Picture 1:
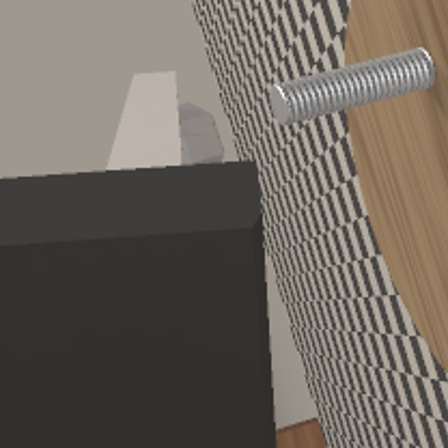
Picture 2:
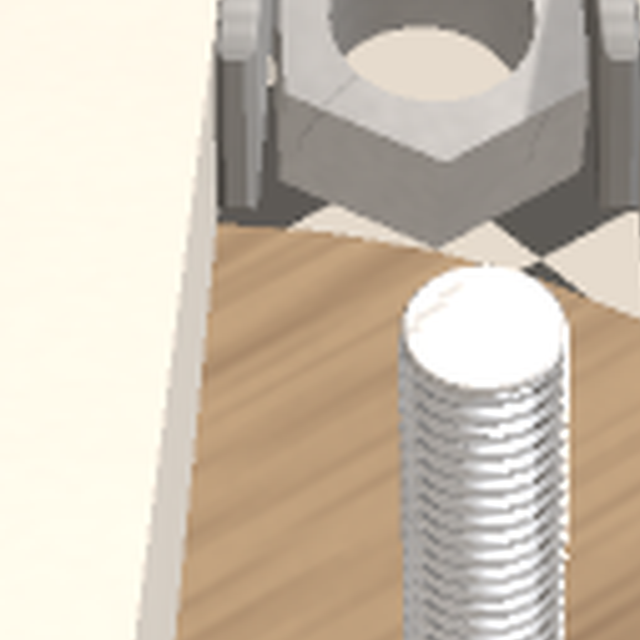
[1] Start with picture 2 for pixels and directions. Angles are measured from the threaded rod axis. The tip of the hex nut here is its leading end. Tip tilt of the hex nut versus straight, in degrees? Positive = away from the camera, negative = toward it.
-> +9°
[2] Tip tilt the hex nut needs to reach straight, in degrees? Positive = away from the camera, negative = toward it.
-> -9°
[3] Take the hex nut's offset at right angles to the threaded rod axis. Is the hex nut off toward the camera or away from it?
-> toward
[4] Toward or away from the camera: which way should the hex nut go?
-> Away from the camera
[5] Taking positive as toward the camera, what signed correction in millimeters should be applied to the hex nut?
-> -0.8 mm
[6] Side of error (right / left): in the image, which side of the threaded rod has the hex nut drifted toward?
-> Left
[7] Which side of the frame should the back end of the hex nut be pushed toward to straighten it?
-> Left
